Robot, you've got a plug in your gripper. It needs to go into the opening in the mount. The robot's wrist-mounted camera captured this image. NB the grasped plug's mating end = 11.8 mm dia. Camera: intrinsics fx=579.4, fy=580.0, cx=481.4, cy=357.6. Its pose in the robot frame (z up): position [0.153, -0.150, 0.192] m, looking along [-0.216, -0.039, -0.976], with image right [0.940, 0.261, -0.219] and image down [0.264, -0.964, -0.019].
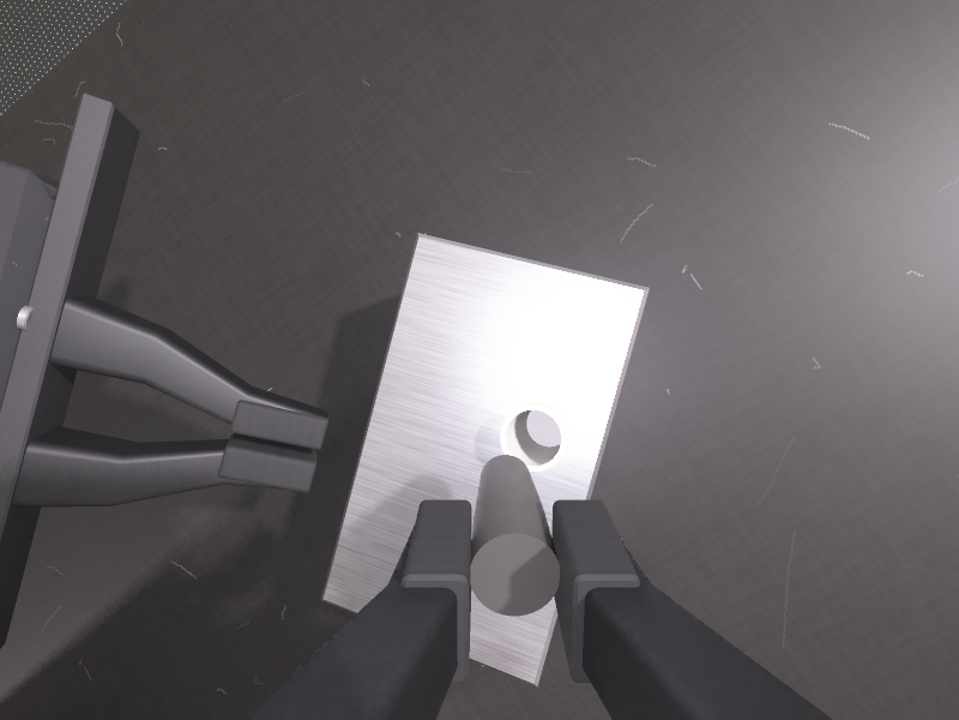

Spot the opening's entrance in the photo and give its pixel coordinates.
(533, 438)
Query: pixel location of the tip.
(505, 478)
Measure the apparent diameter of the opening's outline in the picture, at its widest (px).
57
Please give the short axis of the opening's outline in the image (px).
55
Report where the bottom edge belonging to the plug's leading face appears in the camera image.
(505, 501)
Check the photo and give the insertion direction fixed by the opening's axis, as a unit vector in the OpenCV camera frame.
[0.22, 0.02, 0.98]
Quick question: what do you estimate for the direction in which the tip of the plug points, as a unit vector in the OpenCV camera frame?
[0.00, -0.20, 0.98]
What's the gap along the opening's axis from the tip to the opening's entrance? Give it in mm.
Can't tell exactly from nearly end-on: probably 8 to 22 mm. A side view would help.
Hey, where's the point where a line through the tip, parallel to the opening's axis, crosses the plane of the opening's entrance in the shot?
(519, 463)
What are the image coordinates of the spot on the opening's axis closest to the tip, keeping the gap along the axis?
(520, 448)
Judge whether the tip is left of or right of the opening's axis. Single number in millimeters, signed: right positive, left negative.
-3.0
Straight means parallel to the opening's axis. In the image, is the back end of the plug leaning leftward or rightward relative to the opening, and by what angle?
Rightward, 12°
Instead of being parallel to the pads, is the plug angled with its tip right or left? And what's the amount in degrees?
0 deg
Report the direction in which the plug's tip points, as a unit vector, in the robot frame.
[-0.26, 0.15, -0.95]
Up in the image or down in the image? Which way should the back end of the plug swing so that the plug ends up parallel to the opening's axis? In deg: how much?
12 deg up
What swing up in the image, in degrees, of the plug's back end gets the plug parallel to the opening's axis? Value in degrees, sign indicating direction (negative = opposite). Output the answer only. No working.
+12
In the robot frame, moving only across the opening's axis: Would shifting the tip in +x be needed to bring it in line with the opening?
yes
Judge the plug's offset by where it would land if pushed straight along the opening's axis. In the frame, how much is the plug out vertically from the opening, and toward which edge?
5.8 mm, toward the bottom edge
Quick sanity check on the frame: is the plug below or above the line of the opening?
Below
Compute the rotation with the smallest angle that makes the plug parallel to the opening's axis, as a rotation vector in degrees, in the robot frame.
[-9, -15, 0]
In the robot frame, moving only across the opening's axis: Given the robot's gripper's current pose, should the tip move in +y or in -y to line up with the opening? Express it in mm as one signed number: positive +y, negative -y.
+6.4
